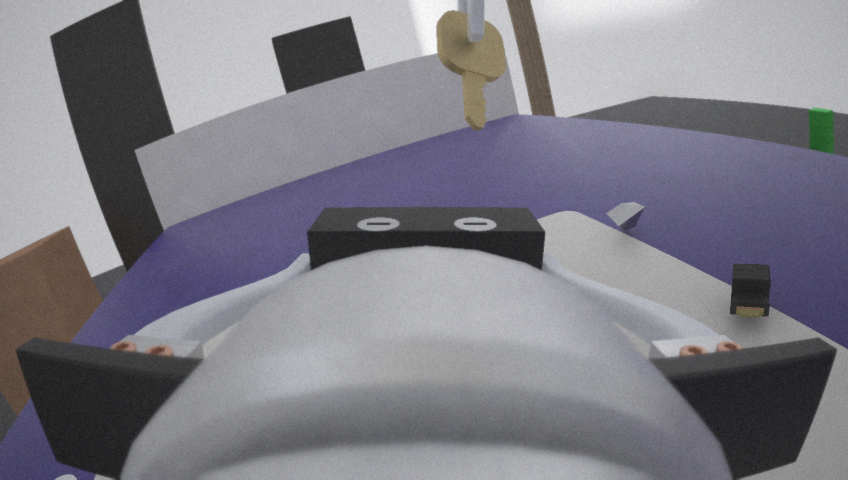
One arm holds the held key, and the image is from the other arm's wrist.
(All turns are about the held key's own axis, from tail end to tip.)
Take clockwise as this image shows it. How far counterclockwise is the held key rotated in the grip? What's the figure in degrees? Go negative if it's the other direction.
-17.2
